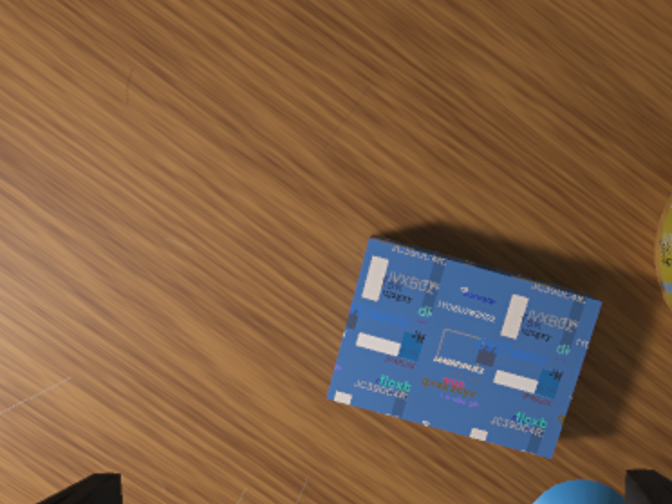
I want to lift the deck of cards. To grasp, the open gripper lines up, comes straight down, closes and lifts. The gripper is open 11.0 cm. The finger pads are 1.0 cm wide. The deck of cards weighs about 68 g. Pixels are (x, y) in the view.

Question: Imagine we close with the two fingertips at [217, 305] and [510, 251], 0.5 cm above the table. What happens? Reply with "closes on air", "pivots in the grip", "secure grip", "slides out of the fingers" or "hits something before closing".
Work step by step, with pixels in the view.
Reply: Way in: clear.
The fingers overlap it by 1.1 cm from their tips.
They meet a corner or a slope.
That's too steep for friction to hold.
Answer: slides out of the fingers
